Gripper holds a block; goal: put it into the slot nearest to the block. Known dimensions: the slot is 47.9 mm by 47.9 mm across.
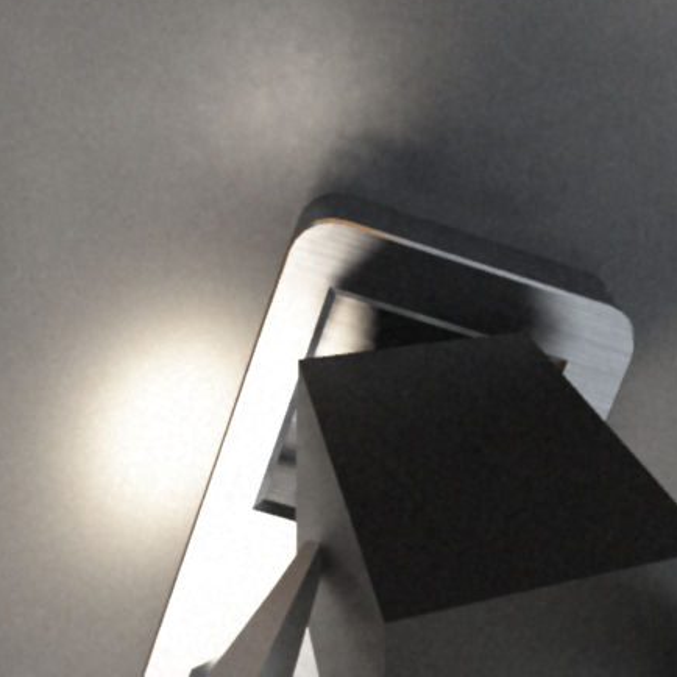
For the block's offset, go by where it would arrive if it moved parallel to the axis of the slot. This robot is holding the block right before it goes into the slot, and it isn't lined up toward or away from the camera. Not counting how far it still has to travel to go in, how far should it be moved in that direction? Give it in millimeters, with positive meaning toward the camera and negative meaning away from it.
-1.3 mm
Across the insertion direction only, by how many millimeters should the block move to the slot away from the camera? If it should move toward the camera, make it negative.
+1.3 mm
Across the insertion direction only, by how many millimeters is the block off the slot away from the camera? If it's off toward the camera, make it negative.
-1.3 mm
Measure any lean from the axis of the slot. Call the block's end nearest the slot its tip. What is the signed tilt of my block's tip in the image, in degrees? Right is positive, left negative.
-15.1°
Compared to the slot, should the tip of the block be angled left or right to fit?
Right.
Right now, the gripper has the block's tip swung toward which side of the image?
Left
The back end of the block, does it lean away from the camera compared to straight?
Yes
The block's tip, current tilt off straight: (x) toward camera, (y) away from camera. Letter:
x
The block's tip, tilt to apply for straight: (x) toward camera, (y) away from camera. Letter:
y
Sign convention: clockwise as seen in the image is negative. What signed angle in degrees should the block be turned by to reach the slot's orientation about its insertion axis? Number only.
-17.6
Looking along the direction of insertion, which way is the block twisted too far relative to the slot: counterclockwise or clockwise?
counterclockwise
